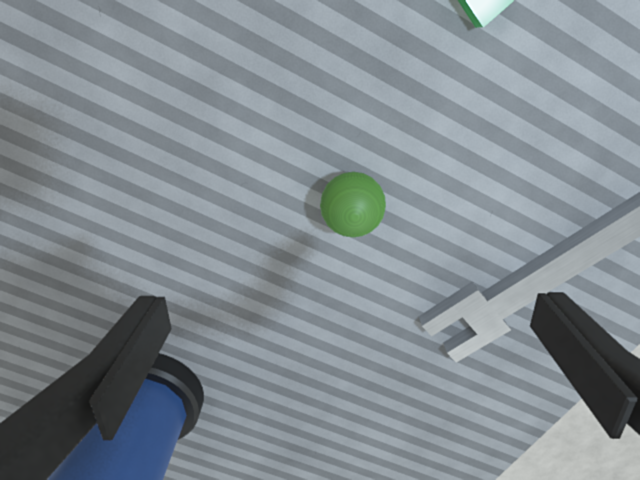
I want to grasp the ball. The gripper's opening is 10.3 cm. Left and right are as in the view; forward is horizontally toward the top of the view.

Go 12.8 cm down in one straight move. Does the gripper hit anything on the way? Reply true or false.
false
